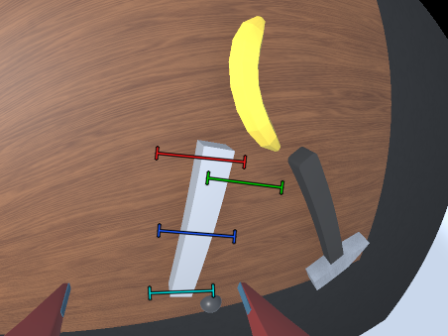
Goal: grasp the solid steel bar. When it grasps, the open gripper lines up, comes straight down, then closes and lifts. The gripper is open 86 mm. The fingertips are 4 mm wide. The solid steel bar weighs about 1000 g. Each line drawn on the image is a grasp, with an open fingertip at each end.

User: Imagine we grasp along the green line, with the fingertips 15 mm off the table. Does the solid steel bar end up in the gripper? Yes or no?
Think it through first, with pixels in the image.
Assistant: Open fingertips: (207, 178) and (281, 187)
Way in: a finger hits the solid steel bar at (209, 183).
Answer: No
